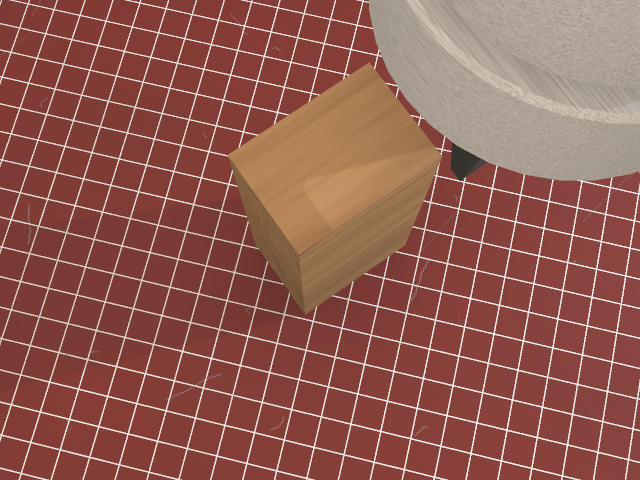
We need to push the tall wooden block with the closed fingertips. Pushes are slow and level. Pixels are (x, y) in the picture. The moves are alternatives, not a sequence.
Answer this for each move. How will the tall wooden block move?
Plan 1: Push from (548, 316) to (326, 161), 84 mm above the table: It starts to tip over.
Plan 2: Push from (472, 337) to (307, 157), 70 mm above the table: It starts to tip over.
